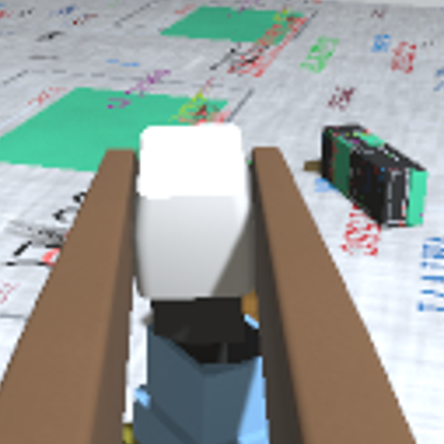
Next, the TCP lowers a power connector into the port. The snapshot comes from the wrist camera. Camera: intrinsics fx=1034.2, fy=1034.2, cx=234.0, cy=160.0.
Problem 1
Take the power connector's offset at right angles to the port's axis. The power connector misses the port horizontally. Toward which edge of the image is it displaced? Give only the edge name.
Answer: left

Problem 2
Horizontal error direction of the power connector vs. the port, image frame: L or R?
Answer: L

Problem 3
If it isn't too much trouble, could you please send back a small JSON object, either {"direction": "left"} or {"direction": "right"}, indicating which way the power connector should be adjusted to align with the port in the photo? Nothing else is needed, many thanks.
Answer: {"direction": "right"}

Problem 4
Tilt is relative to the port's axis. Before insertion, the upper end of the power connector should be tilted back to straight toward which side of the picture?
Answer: Right

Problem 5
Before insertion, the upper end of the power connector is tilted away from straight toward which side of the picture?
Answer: Left

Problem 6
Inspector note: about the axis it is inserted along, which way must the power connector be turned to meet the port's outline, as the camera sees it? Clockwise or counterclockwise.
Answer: counterclockwise

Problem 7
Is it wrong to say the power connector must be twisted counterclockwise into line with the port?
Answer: No

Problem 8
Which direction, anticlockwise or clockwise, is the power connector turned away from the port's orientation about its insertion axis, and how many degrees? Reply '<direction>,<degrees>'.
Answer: clockwise,31

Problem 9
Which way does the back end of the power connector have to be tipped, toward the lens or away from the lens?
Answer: Away from the lens

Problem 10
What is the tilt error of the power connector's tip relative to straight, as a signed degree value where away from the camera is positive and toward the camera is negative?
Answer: +15°

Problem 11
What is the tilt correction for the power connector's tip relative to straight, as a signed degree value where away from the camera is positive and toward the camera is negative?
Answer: -15°
